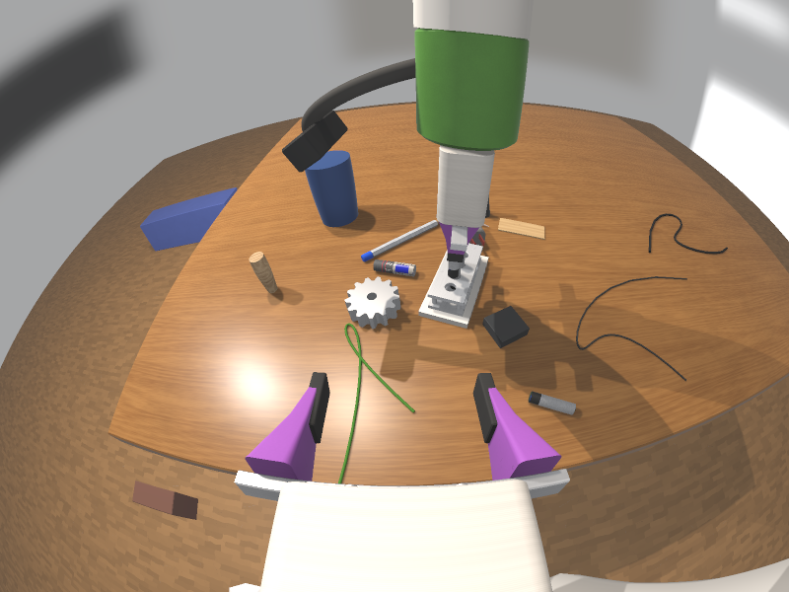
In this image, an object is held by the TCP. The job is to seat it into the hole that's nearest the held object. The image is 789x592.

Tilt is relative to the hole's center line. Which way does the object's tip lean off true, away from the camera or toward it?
Toward

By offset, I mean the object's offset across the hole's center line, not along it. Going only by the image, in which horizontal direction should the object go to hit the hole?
Leftward

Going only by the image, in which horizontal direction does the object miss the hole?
Rightward

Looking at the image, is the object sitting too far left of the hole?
No
